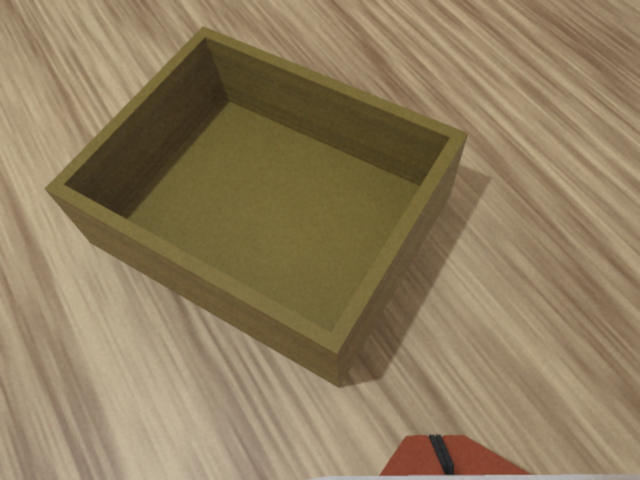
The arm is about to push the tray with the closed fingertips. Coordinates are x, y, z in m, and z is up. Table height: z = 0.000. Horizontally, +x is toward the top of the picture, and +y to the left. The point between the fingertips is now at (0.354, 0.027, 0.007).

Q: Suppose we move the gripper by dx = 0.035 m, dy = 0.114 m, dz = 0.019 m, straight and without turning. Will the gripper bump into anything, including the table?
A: No
